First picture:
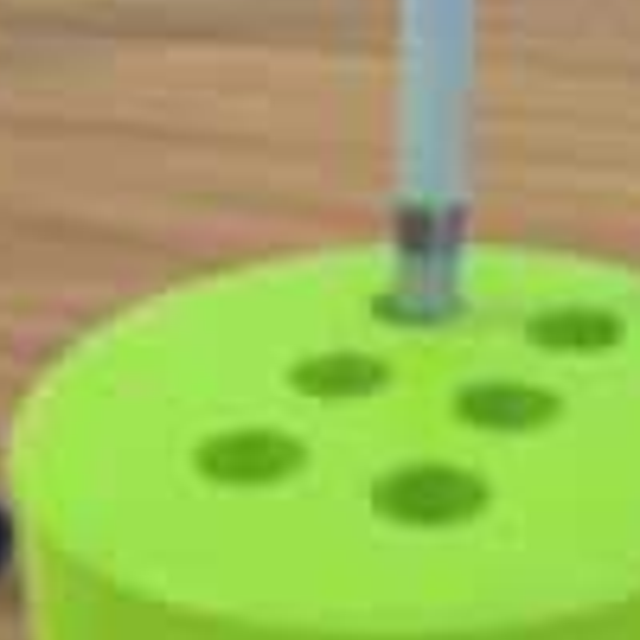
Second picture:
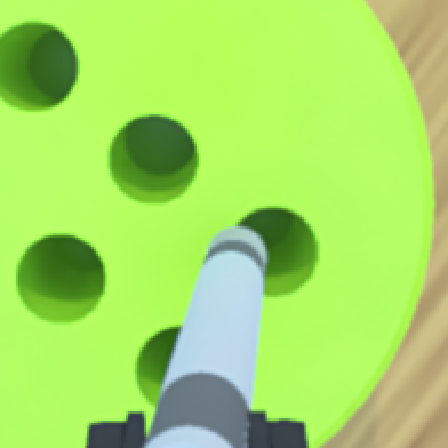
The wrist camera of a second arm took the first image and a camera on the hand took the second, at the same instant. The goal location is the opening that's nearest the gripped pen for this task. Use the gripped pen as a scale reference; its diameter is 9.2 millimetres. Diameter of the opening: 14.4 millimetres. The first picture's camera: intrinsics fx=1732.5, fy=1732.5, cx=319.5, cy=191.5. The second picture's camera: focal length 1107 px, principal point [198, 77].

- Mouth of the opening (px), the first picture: [418, 304]
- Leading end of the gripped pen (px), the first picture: [425, 306]
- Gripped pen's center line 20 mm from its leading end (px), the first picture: [431, 177]
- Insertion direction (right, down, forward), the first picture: [0.06, 0.94, 0.34]
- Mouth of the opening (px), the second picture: [273, 252]
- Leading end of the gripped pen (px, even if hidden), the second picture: [236, 254]
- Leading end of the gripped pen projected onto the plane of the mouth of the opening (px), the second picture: [236, 251]
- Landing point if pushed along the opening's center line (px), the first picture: [426, 321]
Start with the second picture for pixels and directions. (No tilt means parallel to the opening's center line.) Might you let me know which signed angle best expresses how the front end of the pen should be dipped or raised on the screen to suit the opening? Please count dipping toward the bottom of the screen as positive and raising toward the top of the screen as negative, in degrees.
+3°
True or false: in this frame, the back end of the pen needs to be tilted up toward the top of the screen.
True
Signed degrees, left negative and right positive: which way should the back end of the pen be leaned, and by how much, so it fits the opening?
+5°
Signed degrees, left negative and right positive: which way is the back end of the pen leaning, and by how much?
-5°
